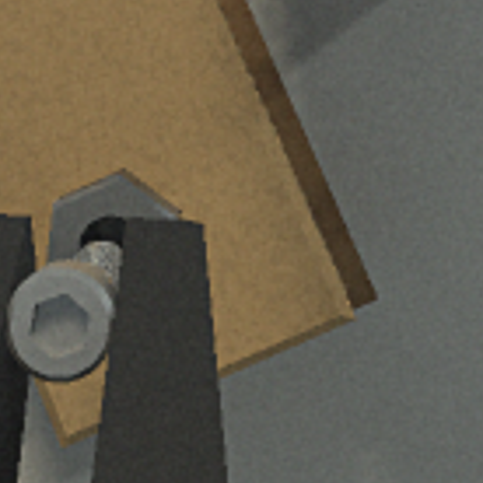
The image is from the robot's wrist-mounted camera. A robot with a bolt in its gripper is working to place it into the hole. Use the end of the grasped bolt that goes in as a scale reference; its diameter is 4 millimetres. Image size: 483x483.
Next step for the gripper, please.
Swing the bolt's tail end 2 deg toward the bottom of the picture, pivoting on its tip. Then push it straight in.
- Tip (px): [102, 267]
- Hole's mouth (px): [110, 248]
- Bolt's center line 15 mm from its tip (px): [79, 298]
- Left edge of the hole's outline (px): [78, 248]
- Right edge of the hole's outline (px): [142, 248]
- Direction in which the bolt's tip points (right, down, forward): [0.04, 0.15, 0.99]
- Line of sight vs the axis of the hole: 10 deg
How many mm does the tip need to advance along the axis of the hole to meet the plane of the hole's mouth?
Can't tell exactly from nearly end-on: probably 8 to 20 mm. A look from the side would settle it.
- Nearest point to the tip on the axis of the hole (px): [95, 271]
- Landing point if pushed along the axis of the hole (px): [116, 245]
